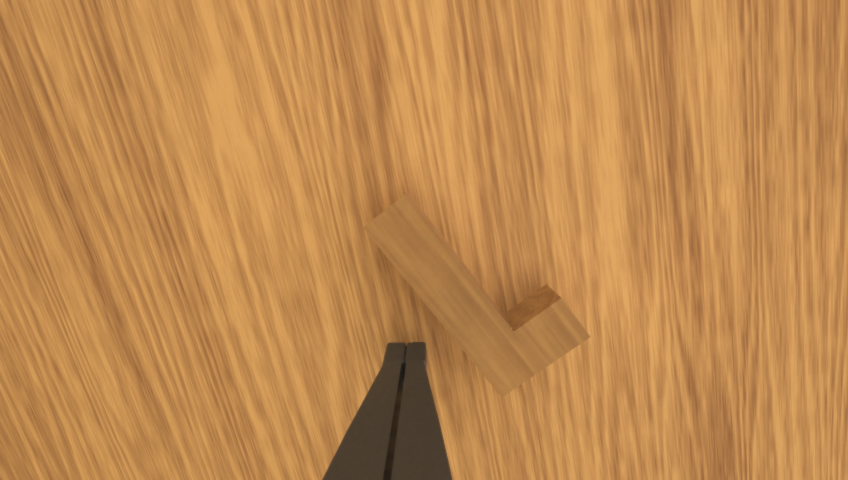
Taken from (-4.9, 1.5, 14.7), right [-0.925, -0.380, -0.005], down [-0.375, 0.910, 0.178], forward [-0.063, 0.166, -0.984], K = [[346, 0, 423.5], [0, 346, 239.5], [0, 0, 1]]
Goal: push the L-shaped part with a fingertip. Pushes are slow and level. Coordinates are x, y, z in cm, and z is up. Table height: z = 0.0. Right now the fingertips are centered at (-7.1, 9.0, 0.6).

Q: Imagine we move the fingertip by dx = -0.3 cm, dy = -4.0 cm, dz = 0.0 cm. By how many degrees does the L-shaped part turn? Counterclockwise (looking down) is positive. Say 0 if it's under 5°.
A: -27

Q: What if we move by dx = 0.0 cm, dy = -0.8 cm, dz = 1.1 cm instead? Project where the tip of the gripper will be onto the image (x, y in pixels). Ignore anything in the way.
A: (412, 352)

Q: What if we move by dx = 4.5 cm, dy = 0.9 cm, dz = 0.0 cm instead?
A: (304, 336)
